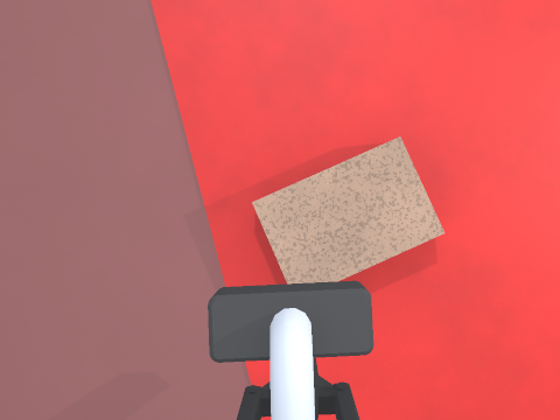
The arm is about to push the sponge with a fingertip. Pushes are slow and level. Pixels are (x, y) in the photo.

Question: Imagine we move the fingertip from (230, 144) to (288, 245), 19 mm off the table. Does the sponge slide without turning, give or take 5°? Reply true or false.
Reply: false
